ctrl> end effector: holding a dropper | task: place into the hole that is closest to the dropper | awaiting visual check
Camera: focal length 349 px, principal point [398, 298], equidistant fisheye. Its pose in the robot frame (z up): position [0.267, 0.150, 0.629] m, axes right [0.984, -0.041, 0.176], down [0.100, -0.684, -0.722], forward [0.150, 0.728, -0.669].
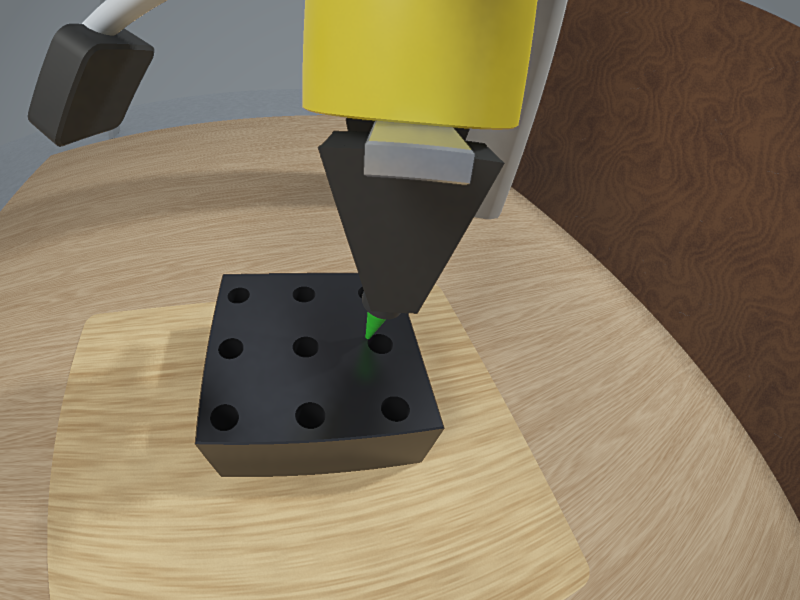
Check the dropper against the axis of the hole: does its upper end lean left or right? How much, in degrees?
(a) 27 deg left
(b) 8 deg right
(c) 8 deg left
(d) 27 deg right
b
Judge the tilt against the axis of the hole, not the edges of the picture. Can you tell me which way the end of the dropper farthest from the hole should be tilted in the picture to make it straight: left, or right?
Left
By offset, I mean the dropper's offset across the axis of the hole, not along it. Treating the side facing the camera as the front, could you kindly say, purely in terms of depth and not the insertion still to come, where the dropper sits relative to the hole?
Behind it
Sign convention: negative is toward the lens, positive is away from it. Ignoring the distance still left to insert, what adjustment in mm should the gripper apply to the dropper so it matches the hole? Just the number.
-2.2
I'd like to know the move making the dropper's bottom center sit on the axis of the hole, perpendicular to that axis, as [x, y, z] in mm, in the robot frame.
[5.8, -3.1, 0.0]
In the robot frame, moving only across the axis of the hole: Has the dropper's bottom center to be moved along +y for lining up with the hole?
no
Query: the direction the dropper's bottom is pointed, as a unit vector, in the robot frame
[-0.12, 0.11, -0.99]
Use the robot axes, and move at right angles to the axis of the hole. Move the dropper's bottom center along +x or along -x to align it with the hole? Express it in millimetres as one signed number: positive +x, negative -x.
5.8
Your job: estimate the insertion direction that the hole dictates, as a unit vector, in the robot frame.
[0.00, 0.00, -1.00]
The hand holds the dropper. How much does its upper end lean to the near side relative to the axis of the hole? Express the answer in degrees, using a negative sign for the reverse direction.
6
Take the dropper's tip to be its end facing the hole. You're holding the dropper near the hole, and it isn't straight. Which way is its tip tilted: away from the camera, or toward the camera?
away
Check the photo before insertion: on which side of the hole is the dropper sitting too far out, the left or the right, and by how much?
The left, 6.2 mm
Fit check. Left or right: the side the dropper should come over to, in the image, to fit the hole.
Right
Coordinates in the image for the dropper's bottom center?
[367, 337]
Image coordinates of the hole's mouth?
[380, 343]
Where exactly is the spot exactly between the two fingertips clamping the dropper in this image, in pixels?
[394, 287]
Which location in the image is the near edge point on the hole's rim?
[378, 353]
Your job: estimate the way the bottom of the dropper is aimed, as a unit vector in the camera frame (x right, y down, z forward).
[-0.29, 0.62, 0.72]
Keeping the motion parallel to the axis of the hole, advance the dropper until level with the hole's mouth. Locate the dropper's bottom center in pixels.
[367, 337]
